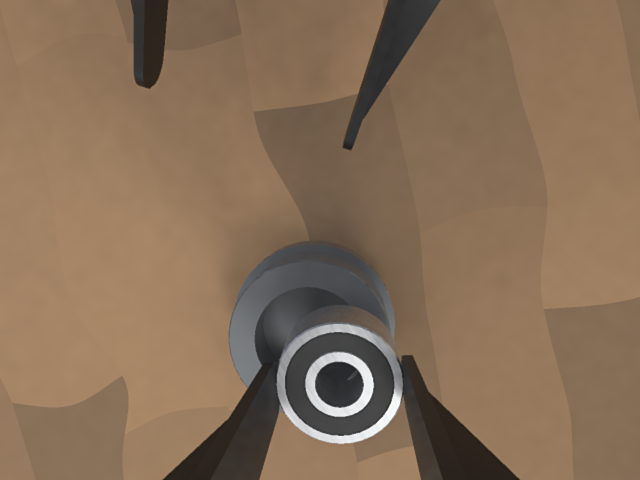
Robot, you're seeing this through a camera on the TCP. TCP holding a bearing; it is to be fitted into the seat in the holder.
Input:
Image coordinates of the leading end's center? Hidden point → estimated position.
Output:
(340, 360)
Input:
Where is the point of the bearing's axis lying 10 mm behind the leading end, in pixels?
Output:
(339, 379)
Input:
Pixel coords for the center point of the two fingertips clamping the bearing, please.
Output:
(340, 377)
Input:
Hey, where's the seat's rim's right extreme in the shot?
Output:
(363, 350)
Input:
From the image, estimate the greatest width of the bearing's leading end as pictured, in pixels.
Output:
115
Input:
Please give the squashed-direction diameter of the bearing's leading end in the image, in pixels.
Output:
108
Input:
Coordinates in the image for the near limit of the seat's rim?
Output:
(317, 287)
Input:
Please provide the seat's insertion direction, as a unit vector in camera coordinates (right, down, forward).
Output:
[0.06, -0.12, 0.99]
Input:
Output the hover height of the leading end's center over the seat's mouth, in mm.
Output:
9
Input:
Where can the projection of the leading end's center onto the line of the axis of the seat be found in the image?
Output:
(305, 353)
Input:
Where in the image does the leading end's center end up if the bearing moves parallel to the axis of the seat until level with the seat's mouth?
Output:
(341, 347)
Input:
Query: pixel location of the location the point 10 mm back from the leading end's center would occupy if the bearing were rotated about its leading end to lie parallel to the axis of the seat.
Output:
(339, 378)
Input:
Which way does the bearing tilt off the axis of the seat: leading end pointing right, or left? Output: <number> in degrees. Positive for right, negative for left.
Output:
0
